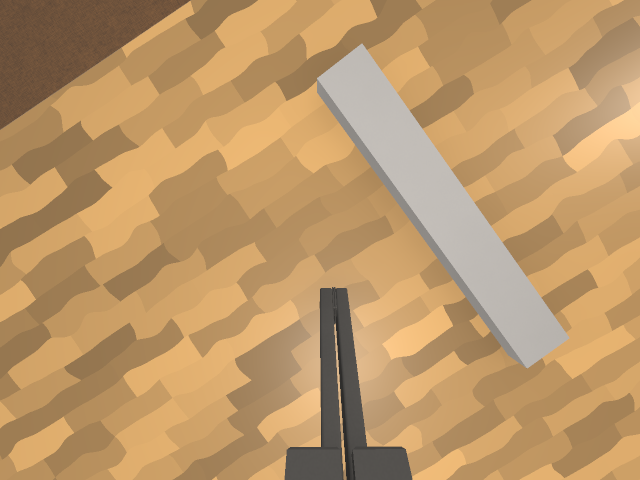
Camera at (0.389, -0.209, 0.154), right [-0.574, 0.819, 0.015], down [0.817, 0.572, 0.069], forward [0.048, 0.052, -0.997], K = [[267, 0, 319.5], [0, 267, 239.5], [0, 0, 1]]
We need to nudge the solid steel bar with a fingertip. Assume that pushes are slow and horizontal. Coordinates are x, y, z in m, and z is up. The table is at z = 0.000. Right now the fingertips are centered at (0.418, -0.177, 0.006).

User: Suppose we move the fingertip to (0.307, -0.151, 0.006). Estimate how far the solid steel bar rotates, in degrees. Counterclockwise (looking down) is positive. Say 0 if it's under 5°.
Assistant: -32

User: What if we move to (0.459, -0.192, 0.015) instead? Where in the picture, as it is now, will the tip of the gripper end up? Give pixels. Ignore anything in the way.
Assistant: (265, 346)

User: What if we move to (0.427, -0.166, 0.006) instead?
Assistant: (339, 319)

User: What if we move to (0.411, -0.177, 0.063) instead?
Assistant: (355, 324)

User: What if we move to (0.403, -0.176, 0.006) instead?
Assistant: (349, 274)

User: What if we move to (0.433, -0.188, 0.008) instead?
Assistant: (301, 306)
